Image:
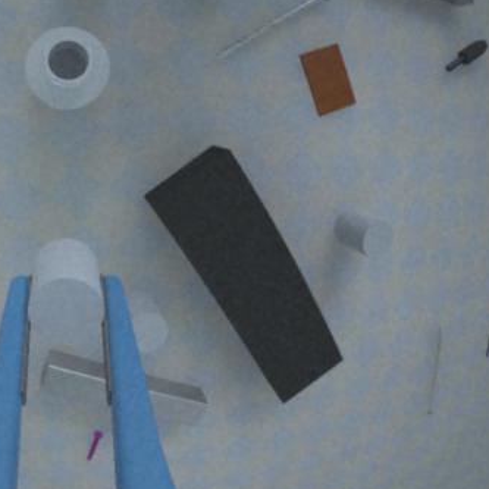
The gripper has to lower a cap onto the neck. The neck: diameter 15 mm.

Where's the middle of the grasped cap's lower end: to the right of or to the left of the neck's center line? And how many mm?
1 mm left
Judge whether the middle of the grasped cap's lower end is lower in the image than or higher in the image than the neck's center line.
Lower
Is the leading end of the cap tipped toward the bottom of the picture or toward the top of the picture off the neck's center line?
Up
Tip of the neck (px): (68, 60)
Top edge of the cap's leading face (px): (66, 238)
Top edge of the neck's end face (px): (68, 36)
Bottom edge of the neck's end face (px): (68, 84)
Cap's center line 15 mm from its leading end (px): (66, 289)
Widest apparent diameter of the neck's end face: 50 px
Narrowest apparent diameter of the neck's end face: 48 px
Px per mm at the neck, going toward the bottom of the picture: 3.2
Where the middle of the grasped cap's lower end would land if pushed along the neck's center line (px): (65, 263)
